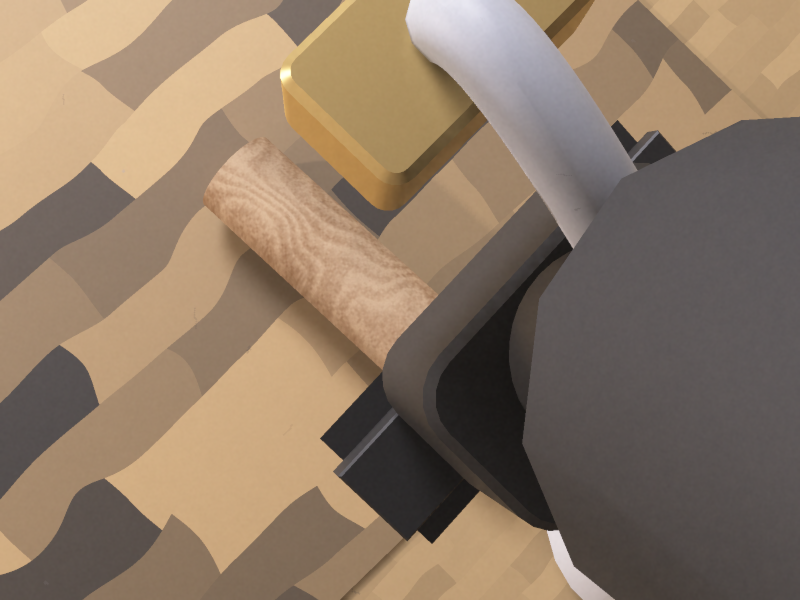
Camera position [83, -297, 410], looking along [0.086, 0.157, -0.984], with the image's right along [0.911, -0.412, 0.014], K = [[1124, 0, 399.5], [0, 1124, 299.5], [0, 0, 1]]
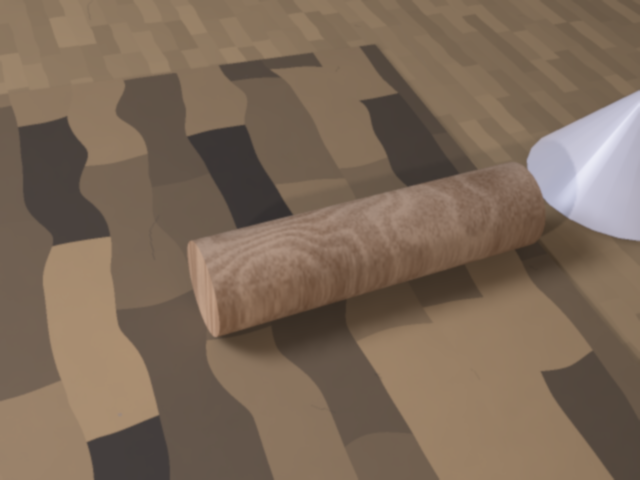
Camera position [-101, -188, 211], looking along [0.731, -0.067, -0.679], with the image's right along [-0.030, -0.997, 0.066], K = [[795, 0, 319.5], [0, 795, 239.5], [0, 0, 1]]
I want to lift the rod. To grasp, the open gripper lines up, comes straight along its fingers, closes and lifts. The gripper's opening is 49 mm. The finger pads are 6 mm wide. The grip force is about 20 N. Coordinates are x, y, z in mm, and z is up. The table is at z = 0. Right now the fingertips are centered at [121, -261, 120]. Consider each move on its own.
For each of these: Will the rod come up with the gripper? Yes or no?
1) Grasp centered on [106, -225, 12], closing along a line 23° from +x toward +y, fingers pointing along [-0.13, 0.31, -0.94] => Yes
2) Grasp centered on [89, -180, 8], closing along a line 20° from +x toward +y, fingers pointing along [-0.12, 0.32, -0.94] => Yes
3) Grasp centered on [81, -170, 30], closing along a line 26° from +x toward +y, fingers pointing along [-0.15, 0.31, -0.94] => No
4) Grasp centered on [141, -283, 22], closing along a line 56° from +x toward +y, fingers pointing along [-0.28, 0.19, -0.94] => No
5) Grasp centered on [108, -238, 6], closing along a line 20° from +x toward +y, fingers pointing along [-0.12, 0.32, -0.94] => Yes
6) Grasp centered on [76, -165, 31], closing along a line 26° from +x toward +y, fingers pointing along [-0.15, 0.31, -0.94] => No
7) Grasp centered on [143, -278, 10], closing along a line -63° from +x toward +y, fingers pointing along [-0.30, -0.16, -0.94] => No
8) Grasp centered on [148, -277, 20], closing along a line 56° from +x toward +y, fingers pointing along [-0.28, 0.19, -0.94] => No
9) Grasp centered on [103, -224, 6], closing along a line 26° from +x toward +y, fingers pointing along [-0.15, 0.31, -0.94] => Yes
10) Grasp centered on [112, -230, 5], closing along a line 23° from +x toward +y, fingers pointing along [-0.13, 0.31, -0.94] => Yes
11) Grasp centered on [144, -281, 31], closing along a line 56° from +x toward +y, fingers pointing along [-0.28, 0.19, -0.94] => No
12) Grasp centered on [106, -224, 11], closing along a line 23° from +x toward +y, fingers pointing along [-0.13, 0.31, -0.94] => Yes
